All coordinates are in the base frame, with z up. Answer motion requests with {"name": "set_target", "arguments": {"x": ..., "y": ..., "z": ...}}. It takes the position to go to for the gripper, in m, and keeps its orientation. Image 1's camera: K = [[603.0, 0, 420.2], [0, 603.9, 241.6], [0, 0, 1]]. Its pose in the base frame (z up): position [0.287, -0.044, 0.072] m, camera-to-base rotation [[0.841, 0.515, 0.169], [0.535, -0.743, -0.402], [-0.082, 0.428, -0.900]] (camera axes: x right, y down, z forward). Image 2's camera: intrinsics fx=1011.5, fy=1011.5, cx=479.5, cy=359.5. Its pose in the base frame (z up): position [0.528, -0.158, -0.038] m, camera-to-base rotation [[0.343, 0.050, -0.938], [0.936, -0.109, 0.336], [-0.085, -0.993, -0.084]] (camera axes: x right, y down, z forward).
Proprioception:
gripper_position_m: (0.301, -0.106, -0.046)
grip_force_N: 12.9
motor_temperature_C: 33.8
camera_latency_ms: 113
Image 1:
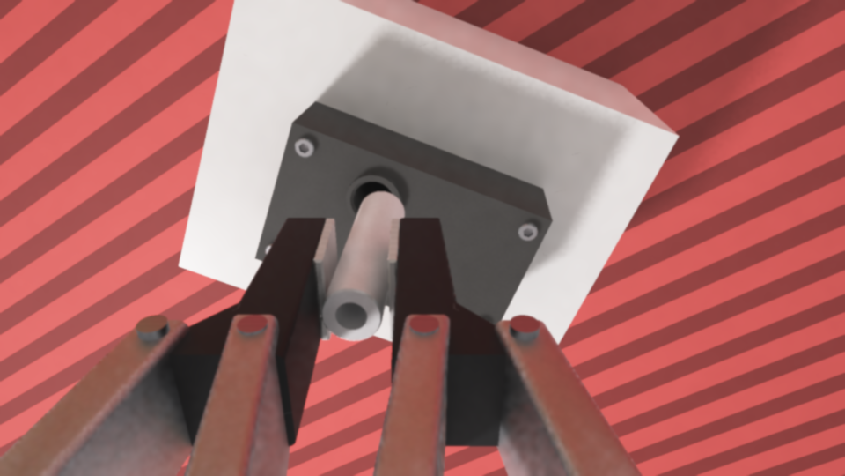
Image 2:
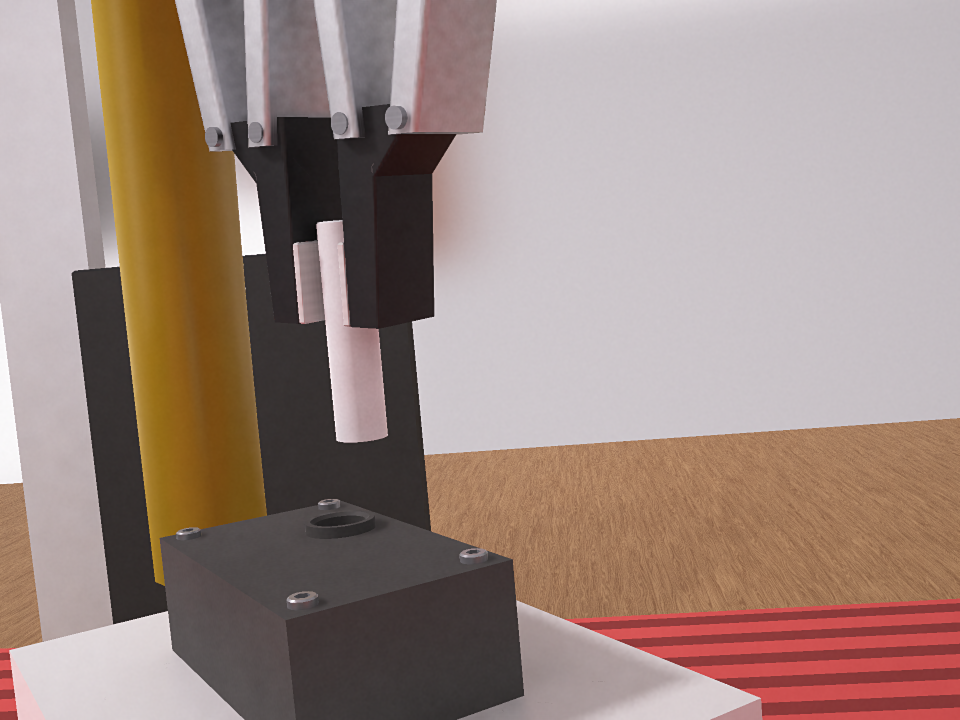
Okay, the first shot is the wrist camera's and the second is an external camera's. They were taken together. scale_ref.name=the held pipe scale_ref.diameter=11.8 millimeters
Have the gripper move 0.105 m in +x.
{"name": "set_target", "arguments": {"x": 0.406, "y": -0.106, "z": -0.046}}
